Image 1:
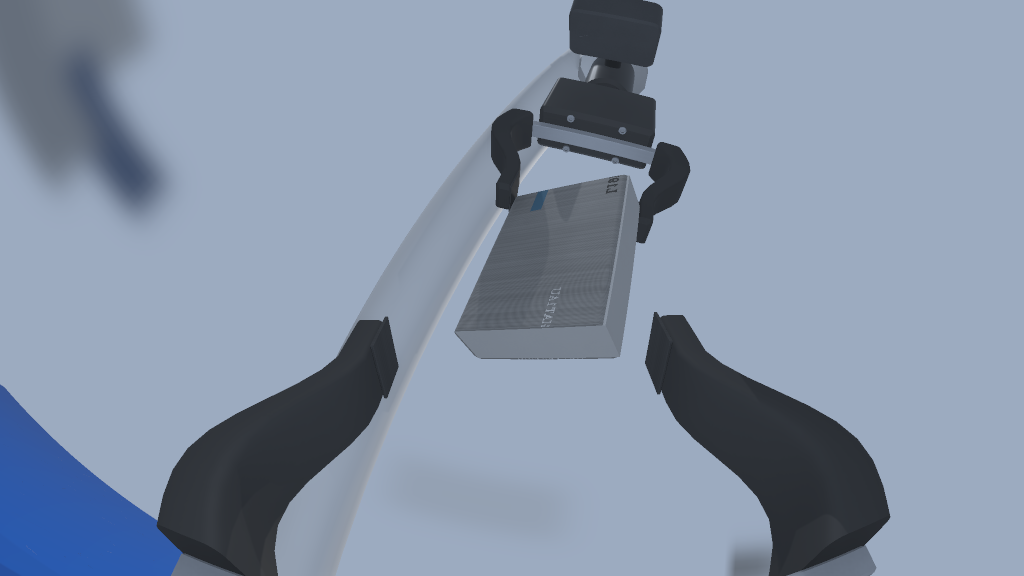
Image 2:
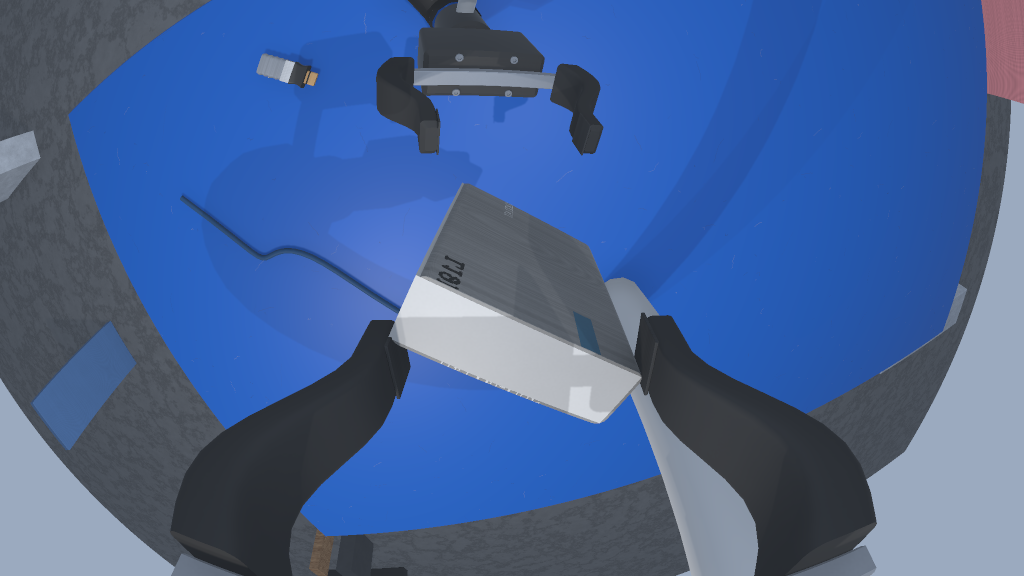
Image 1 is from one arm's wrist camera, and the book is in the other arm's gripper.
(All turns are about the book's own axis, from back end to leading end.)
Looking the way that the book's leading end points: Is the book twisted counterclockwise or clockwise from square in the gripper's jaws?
clockwise
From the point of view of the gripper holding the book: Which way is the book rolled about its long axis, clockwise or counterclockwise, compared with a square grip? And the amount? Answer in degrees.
clockwise, 30 degrees
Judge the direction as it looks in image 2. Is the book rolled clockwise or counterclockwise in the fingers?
clockwise
